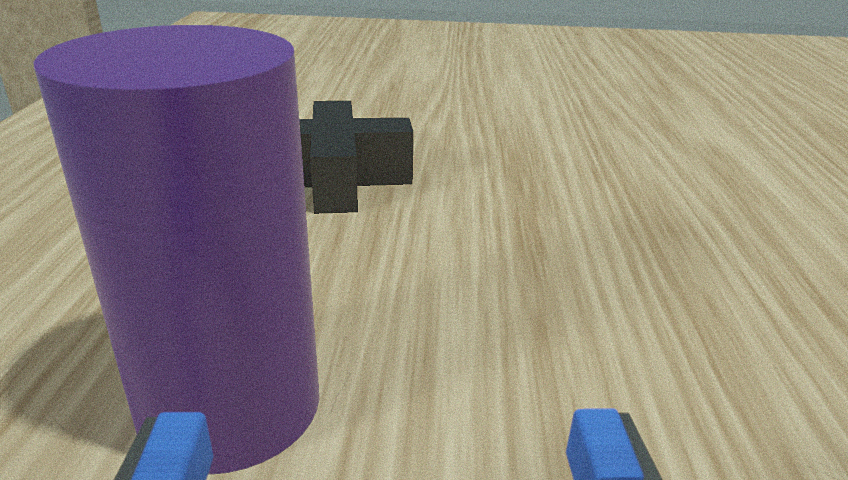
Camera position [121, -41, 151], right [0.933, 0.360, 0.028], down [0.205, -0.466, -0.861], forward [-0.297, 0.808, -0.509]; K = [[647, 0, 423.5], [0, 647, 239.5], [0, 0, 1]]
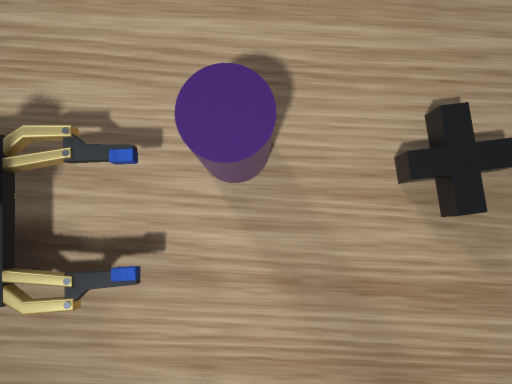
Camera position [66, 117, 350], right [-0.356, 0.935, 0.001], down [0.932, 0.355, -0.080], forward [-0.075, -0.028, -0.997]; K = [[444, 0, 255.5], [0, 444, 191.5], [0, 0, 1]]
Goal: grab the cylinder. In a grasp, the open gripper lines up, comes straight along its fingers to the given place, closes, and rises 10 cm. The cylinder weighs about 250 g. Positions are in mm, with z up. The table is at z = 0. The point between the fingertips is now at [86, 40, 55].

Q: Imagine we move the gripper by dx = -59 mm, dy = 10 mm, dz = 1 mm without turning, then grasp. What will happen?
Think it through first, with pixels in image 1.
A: Open fingertips: [20, 325] and [325, 324]
Their height above the table: 56 mm
Way in: clear.
Between the pads: nothing. They close 4 mm short of it.
Answer: The fingers miss it, and close on air.

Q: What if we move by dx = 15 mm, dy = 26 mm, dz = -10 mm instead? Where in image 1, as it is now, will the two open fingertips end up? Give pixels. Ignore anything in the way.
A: [344, 403] and [646, 401]

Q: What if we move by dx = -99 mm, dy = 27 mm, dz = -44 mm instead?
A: [13, 378] and [243, 376]

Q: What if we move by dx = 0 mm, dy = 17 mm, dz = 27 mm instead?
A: [245, 270] and [604, 271]
